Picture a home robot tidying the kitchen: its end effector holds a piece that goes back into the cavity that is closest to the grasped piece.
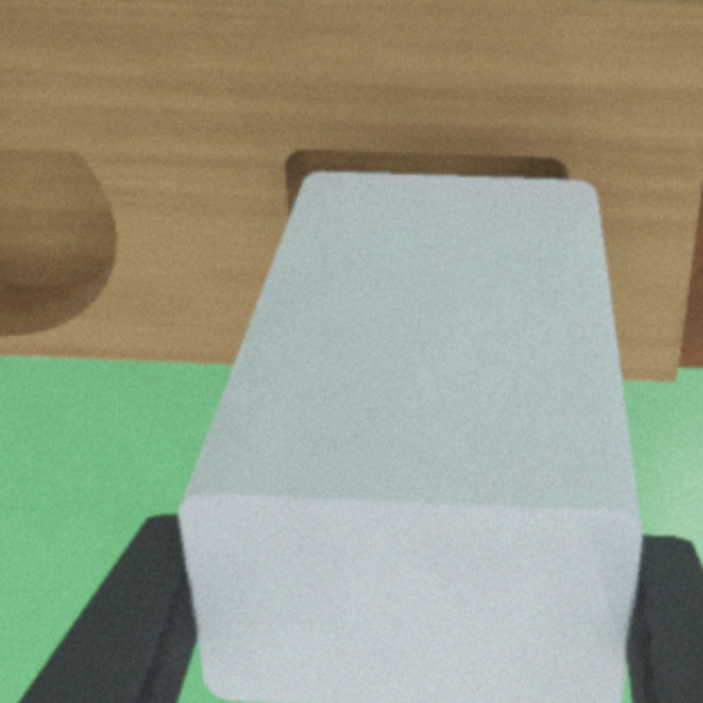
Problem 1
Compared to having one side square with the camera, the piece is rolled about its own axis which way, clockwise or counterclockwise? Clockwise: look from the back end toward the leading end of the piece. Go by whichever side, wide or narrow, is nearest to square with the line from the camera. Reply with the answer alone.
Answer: Counterclockwise
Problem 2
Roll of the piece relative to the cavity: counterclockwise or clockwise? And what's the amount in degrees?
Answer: 0°
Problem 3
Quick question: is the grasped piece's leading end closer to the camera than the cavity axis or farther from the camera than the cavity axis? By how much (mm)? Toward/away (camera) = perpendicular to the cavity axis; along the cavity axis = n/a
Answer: Closer, 2 mm
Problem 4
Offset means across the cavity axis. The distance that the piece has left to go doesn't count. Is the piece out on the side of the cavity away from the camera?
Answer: No
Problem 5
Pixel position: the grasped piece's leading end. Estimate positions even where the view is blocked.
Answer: (448, 259)
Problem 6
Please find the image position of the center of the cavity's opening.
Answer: (426, 236)
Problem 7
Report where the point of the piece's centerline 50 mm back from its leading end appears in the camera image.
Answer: (422, 502)
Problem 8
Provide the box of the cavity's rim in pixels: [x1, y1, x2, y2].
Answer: [283, 148, 570, 318]
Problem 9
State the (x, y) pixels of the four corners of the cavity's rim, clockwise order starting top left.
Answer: (283, 148), (570, 158), (559, 318), (295, 308)
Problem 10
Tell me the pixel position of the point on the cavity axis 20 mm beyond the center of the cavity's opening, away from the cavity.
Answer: (415, 309)
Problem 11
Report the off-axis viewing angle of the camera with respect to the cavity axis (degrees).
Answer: 34°
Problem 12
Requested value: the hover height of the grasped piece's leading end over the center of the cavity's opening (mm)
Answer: 8 mm
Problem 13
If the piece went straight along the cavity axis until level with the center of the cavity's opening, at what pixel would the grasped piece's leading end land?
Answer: (451, 231)
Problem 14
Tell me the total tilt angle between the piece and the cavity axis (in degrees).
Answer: 0°
